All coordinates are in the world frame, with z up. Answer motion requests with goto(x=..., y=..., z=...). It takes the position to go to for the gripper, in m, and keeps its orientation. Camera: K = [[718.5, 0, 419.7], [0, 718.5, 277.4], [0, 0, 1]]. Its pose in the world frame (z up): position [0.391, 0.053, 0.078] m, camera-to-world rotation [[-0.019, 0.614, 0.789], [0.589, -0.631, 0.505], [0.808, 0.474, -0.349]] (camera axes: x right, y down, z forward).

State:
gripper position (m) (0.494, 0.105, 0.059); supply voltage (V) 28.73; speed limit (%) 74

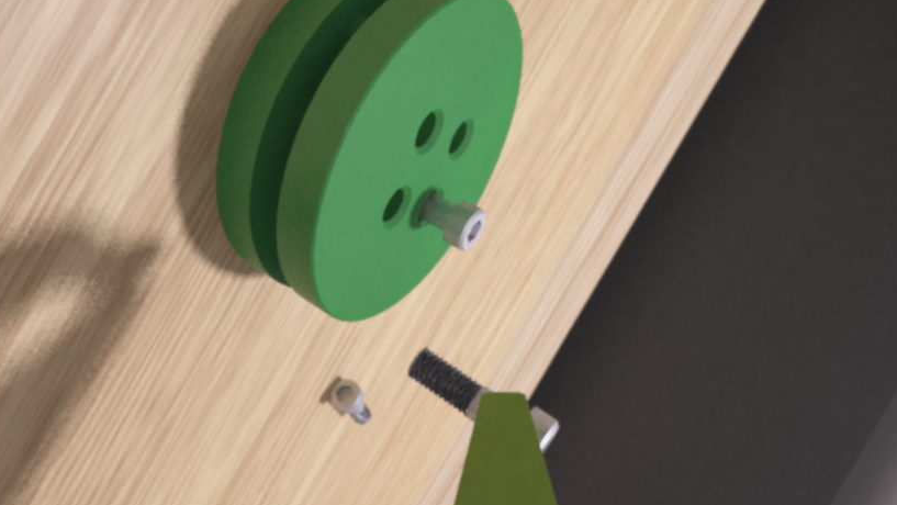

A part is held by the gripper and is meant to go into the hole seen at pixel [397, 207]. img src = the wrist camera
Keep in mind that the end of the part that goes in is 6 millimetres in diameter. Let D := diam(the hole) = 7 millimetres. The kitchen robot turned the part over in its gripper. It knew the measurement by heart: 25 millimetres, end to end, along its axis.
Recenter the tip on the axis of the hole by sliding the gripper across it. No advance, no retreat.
goto(x=0.489, y=0.127, z=0.059)
